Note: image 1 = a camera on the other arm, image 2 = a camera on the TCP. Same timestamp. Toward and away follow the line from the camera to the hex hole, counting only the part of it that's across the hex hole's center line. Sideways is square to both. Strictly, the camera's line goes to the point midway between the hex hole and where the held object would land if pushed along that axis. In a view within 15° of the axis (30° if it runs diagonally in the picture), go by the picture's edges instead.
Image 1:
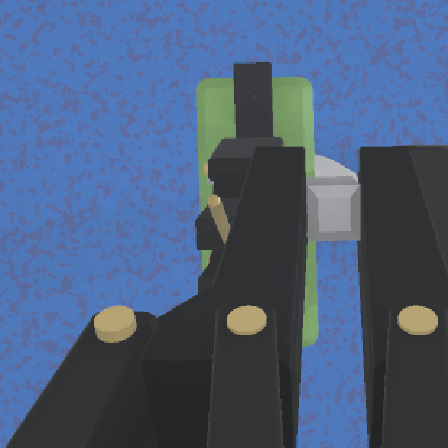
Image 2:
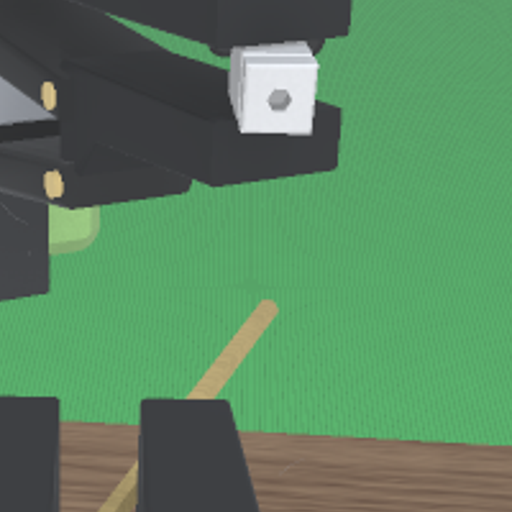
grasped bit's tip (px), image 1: (213, 200)
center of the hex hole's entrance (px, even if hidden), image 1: (328, 200)
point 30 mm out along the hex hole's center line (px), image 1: (323, 188)
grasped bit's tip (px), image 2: (268, 308)
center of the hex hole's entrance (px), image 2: (279, 100)
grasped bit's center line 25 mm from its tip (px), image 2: (207, 388)
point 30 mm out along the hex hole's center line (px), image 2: (309, 170)
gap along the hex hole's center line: 12.1 mm
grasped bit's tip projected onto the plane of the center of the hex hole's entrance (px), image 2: (259, 274)
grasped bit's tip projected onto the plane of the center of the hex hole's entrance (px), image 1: (206, 206)
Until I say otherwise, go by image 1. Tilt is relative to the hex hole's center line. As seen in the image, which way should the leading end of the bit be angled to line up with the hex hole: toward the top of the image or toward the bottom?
bottom
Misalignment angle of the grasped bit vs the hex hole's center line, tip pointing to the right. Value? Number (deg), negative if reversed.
1
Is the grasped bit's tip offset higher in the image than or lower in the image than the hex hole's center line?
lower
